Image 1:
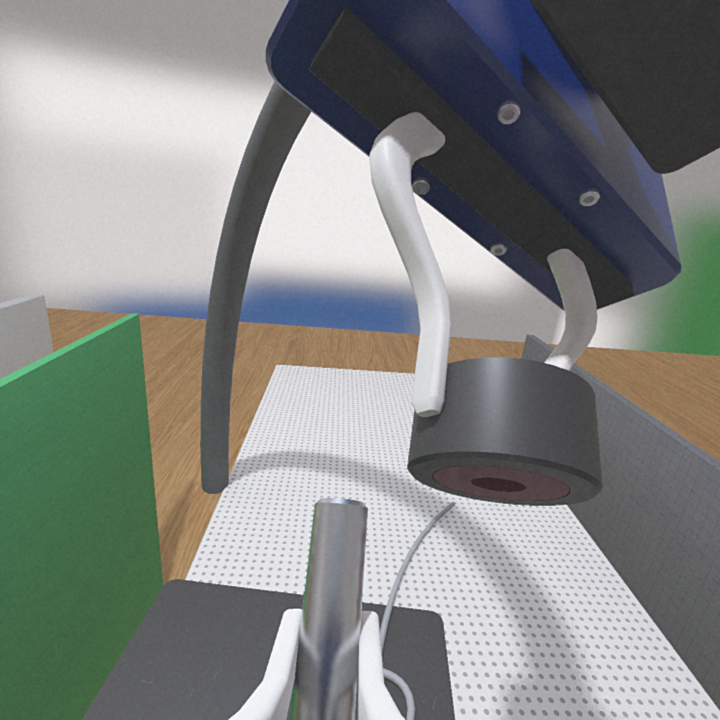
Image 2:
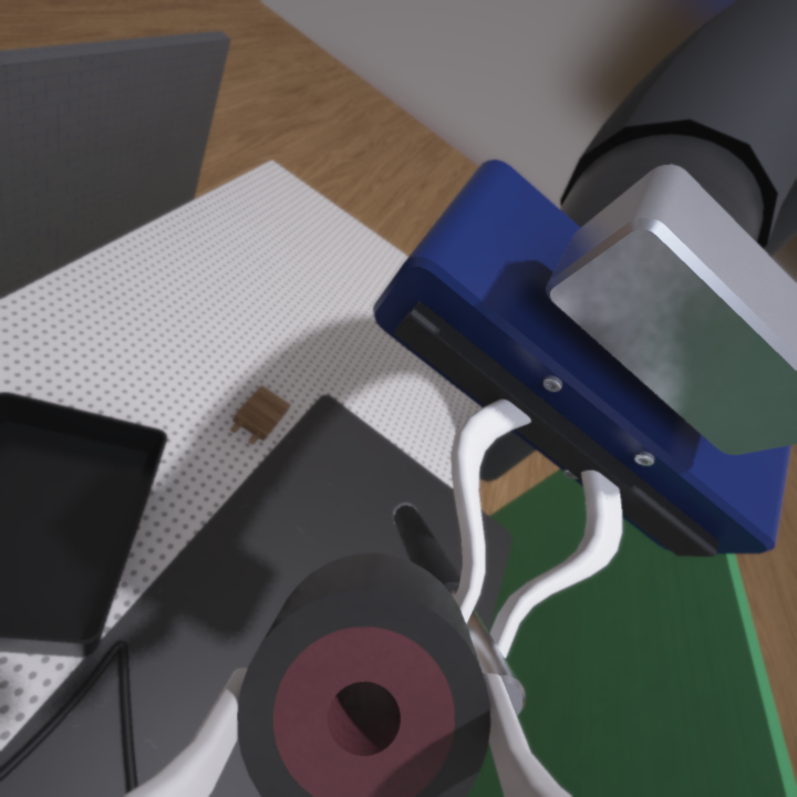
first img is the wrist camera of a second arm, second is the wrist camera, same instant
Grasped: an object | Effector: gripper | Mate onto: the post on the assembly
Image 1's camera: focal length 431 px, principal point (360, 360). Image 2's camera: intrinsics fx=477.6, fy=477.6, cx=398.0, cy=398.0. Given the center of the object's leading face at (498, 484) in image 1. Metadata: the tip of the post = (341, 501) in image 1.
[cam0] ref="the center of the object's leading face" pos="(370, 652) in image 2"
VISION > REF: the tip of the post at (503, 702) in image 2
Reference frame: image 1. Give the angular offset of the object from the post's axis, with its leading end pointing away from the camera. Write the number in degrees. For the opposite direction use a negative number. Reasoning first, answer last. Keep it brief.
Leading end at (498, 484)
10 mm back along its center line: (499, 434)
If it were straight, that would be at (495, 433)
The difference has a component of 0.9 px farther from the camera
At about 1.57 px/mm, that's 0.9 / 1.57 = 0.6 mm
Its rear end leans asin(0.6 / 10) = 3° that way, so its leading end points closer to the camera
Answer: -3
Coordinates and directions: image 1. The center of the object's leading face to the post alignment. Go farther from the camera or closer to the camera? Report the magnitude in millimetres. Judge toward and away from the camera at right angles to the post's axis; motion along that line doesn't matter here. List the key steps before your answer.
Image 1: leading end at (498, 484), post at (341, 501)
Image 2: leading end at (370, 652), post at (503, 702)
Let g be the gap along the axis, d the offset away from image 1's camera, and s the offset to the right in image 1
s ≈ 27.9 mm
In image 1 it looks 5.3 mm out along the axis: 0.99 g - 0.11 d + 0.02 s = 5.3
In image 2 it looks -16.2 mm across the axis (right is positive): -0.96 d - 0.3 s = -16.2
Solving: g = 5.7 mm, d = 8.2 mm
Answer: 8.2 mm closer
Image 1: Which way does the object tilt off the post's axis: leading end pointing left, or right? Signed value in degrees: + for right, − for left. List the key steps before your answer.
Leading end at (498, 484)
10 mm back along its center line: (499, 434)
If it were straight, that would be at (495, 433)
The difference has a component of 4.7 px right
At about 5.23 px/mm, that's 4.7 / 5.23 = 0.9 mm
Its rear end leans asin(0.9 / 10) = 5° that way, so its leading end points left
Answer: -5
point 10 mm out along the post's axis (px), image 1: (347, 444)
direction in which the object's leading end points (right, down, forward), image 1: [-0.17, 0.87, -0.45]
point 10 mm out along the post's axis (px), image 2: (522, 739)
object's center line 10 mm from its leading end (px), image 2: (367, 685)
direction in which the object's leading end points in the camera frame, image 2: [-0.01, 0.03, 1.00]
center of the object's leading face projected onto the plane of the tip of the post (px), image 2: (369, 636)
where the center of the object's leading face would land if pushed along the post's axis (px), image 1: (499, 516)
